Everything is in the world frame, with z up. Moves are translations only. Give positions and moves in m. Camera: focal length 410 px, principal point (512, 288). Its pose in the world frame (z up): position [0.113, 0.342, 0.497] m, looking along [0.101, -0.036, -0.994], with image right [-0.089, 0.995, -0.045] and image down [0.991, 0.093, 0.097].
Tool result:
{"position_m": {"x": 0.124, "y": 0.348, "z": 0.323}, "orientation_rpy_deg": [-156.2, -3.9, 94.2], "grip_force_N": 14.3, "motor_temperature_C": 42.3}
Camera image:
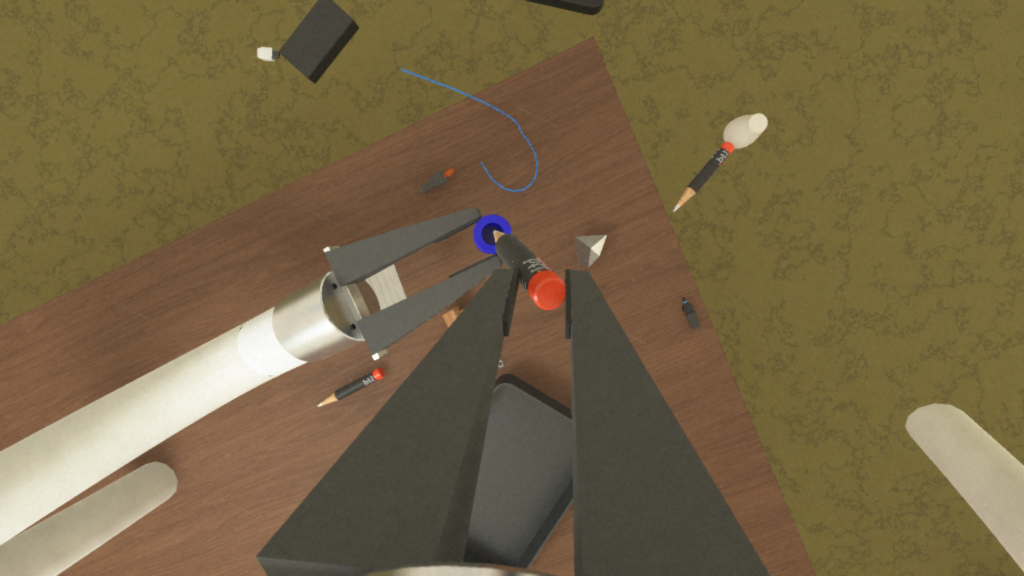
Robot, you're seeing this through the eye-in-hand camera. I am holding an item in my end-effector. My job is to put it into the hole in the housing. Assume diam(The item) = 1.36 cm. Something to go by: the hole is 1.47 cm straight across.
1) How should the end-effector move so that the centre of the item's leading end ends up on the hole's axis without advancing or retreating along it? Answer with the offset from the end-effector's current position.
{"x": 0.000, "y": 0.000, "z": 0.000}
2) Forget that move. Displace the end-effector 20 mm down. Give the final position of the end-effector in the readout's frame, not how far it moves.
{"x": 0.124, "y": 0.348, "z": 0.303}
